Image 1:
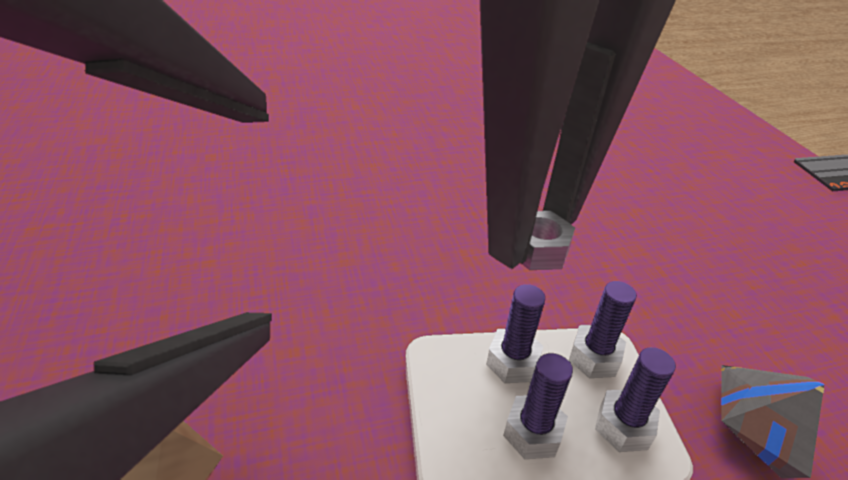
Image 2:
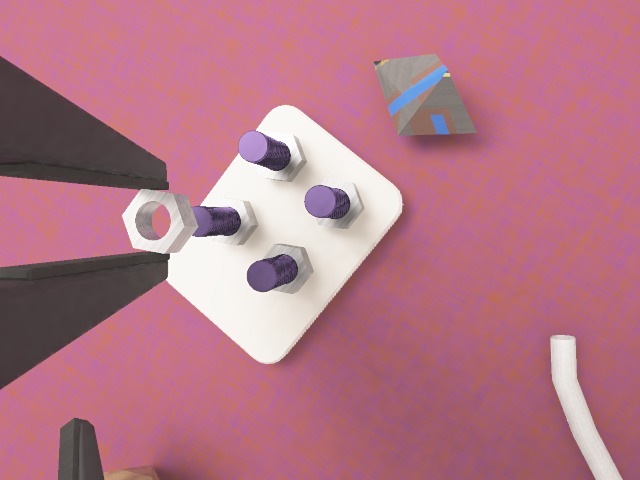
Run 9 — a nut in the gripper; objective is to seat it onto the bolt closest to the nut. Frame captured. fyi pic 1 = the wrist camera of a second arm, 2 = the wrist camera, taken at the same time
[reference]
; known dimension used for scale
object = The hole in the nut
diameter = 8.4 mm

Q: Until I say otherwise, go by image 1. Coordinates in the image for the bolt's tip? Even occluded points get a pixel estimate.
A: (529,294)
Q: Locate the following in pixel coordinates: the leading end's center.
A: (537,252)
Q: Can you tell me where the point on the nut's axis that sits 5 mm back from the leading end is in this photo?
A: (541,234)
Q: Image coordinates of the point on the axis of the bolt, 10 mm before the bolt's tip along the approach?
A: (537,264)
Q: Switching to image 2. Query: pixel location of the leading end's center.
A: (168,221)
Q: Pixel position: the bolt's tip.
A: (197,221)
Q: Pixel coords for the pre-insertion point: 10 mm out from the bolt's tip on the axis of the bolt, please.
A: (178,221)
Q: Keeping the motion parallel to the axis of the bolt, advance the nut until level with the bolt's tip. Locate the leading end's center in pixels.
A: (194,221)
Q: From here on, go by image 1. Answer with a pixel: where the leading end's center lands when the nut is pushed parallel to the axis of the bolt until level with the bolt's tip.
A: (527,293)
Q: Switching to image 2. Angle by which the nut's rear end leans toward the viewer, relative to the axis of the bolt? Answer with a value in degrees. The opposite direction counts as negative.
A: -1
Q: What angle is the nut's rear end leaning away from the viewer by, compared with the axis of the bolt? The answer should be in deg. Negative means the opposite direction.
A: 1
